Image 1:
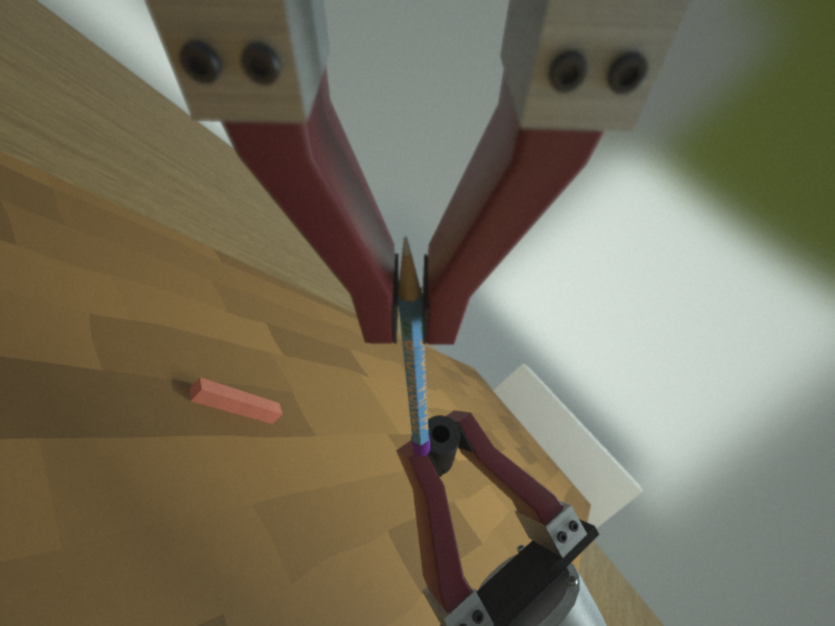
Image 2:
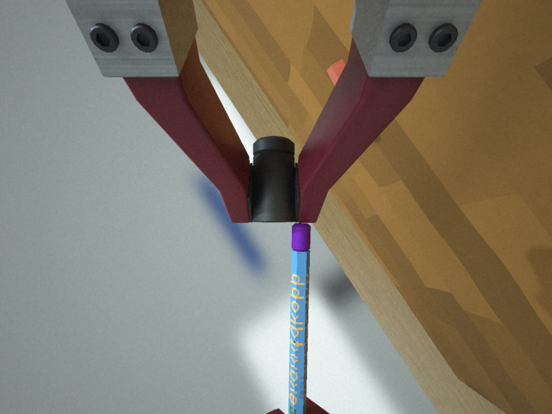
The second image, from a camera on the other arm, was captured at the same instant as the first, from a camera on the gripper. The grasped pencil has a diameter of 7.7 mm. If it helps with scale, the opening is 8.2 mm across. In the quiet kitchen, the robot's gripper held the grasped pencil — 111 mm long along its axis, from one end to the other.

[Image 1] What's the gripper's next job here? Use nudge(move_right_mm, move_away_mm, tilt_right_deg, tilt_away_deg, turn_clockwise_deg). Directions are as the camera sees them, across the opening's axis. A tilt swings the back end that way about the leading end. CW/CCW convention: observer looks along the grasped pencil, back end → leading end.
nudge(7.5, 8.6, 5, -6, 0)
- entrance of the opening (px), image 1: (440, 433)
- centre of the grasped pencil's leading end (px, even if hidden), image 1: (421, 449)
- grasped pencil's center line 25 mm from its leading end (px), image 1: (419, 419)
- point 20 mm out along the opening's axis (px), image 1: (444, 415)
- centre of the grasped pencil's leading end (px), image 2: (301, 223)
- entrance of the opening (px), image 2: (273, 221)
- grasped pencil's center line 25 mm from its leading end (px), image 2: (300, 283)
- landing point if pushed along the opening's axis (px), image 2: (301, 221)
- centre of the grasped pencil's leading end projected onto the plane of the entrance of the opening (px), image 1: (421, 449)
